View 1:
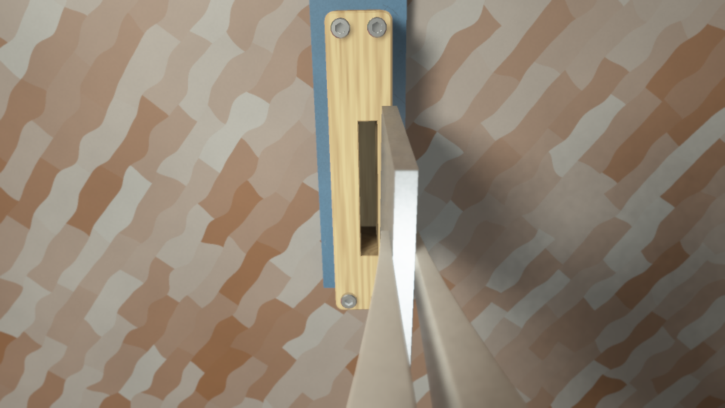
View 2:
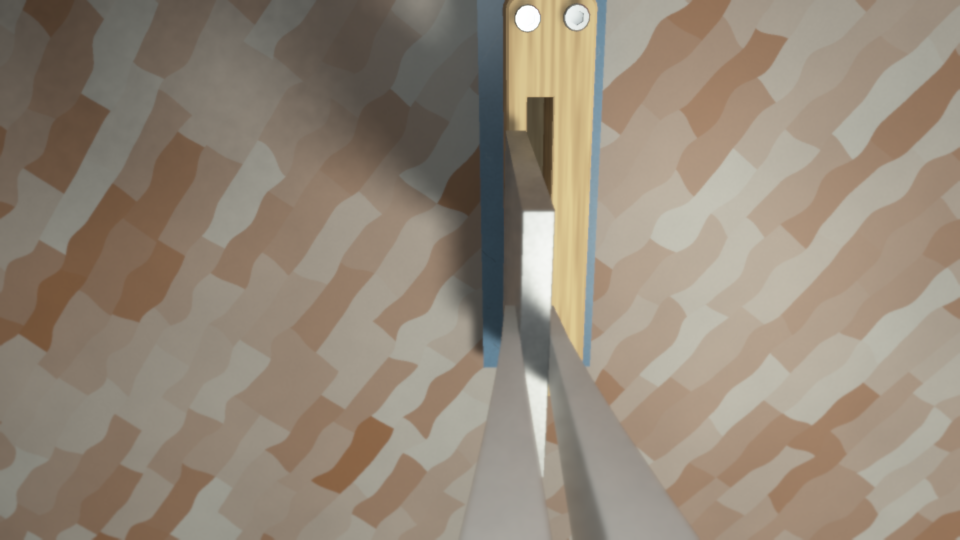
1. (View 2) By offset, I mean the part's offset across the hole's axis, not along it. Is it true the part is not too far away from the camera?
No

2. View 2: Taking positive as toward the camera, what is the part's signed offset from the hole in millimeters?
-6 mm

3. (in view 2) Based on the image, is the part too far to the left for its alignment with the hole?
Yes

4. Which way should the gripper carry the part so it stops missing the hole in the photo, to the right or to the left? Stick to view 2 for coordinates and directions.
It should carry it to the right.

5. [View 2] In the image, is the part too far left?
Yes
